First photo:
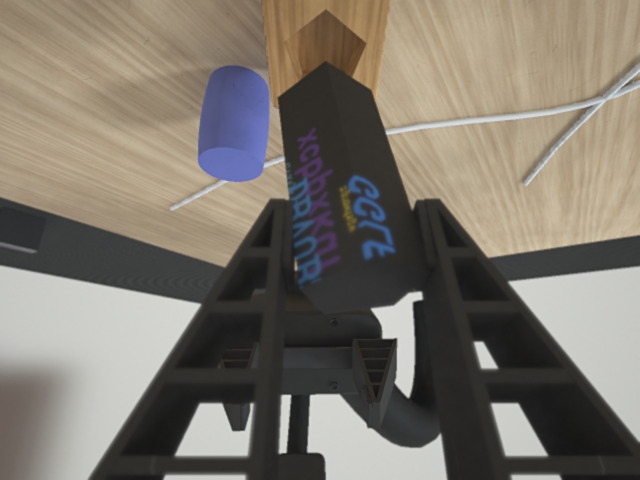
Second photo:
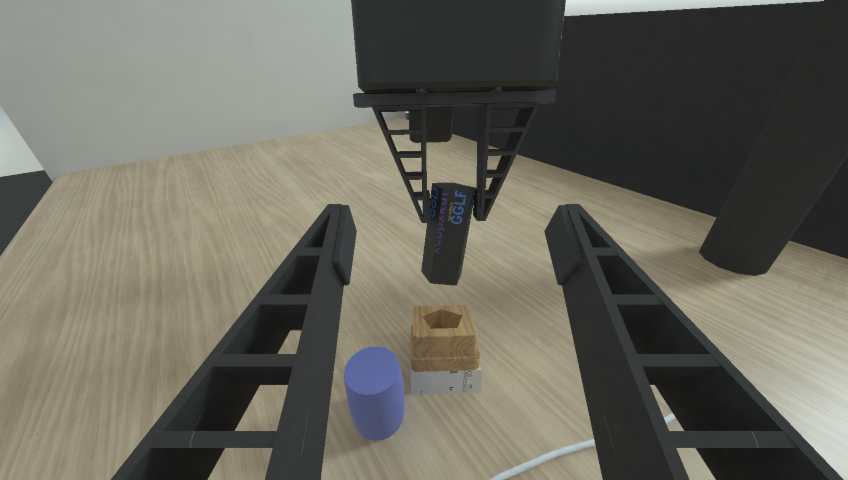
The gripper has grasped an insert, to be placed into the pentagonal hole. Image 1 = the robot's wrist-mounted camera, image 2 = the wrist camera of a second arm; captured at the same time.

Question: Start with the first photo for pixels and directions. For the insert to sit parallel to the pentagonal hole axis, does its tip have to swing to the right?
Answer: yes

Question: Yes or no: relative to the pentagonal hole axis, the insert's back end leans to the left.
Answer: no

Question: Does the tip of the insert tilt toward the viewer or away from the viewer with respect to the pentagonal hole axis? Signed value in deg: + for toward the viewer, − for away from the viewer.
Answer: 6

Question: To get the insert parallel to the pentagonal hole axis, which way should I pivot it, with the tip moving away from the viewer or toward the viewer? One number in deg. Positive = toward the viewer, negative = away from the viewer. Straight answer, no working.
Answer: -6

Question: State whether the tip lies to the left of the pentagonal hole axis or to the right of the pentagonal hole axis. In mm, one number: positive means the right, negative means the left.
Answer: 0

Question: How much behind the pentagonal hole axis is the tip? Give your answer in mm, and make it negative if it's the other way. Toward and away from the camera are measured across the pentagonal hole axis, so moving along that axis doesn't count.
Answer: 0

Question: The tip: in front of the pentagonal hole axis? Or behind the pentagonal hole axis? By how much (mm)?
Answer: 0 mm

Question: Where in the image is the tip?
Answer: (324, 106)

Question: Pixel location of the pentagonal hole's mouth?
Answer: (324, 56)

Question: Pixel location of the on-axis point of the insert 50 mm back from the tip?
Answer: (359, 264)

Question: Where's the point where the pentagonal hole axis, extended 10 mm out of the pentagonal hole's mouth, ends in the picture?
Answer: (325, 71)

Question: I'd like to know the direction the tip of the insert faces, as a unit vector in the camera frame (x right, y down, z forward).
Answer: [-0.13, -0.84, 0.53]

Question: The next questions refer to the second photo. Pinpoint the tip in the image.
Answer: (441, 276)

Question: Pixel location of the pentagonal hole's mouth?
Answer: (442, 319)

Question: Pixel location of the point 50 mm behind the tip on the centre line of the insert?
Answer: (453, 196)

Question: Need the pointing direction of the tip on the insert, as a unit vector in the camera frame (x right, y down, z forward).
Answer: [-0.11, 0.93, 0.35]

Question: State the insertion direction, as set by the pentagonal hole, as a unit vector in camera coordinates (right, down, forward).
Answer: [0.02, 0.97, 0.26]

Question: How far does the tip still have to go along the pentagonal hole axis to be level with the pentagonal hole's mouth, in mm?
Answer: 29 mm

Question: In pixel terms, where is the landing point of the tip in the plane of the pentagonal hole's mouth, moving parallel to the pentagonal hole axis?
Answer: (442, 319)

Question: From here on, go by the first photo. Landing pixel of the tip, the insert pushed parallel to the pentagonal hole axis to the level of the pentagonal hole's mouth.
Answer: (323, 56)
